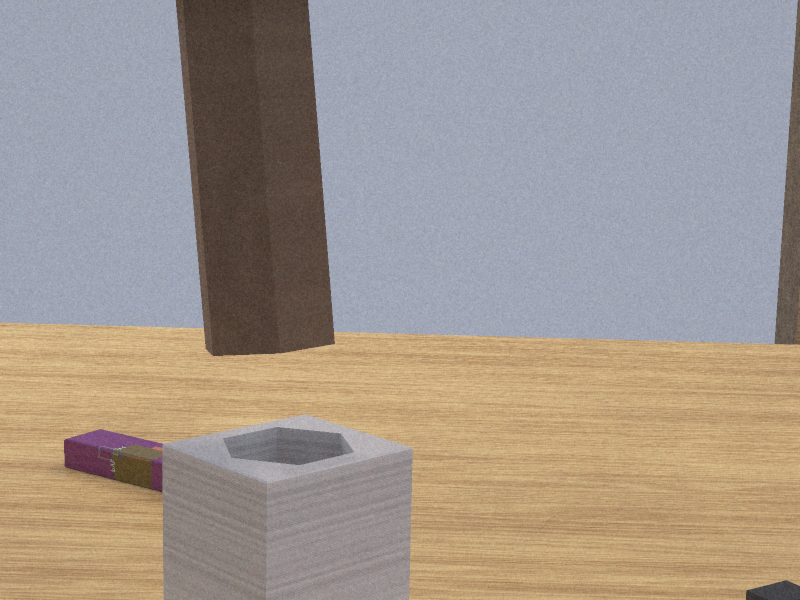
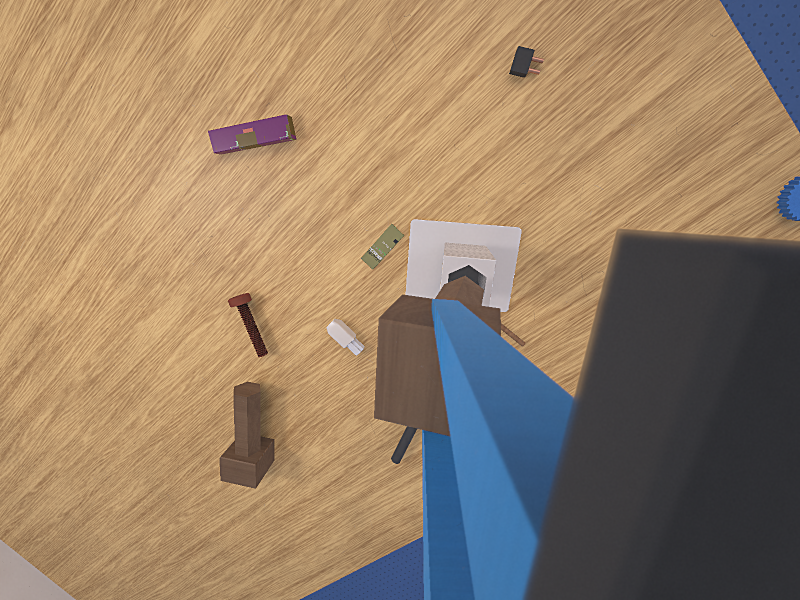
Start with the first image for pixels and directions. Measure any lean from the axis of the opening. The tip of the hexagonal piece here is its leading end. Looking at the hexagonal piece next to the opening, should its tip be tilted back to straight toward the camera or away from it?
Its tip should be tilted back away from the camera.

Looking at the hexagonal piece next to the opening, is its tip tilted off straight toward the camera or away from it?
Its tip is tilted off toward the camera.

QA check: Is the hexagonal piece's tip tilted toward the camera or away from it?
The tip is tilted 6° toward the camera.

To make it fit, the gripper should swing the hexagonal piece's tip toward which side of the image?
Left

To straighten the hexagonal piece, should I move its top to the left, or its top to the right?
Top to the right

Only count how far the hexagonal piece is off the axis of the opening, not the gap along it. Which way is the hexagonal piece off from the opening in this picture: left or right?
left

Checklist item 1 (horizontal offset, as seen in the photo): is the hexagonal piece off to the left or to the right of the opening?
Left

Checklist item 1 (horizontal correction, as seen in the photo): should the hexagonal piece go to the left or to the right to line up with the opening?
Right
